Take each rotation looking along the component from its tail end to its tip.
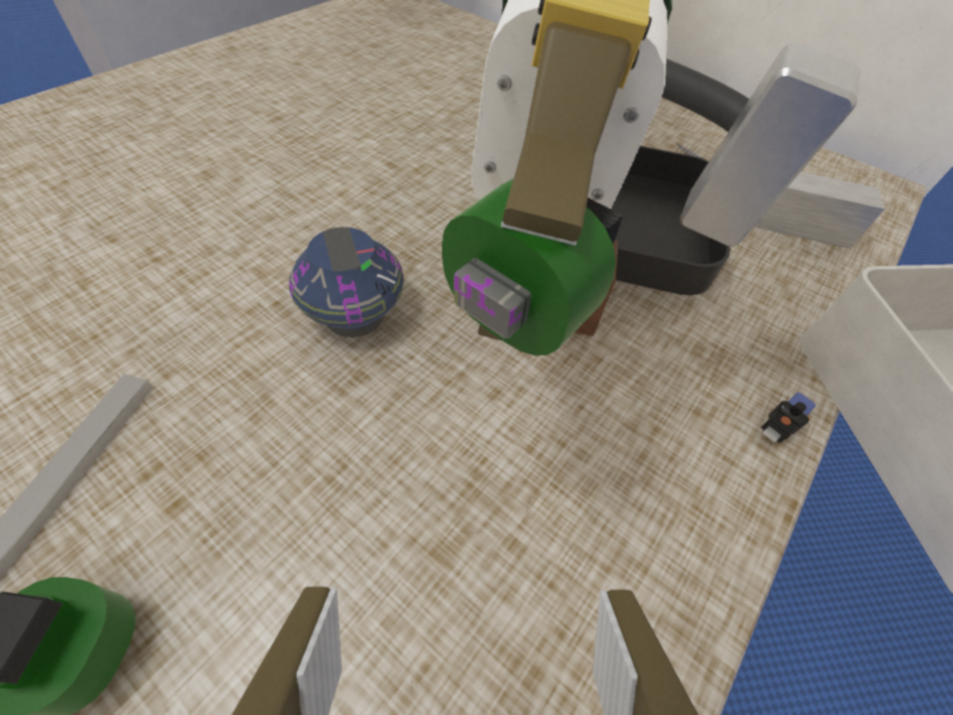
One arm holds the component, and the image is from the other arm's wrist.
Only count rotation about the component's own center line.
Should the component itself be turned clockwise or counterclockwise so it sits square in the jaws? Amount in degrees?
Counterclockwise, 7°

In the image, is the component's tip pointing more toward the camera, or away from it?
Toward

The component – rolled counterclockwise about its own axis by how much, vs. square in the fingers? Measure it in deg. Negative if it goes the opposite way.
-7
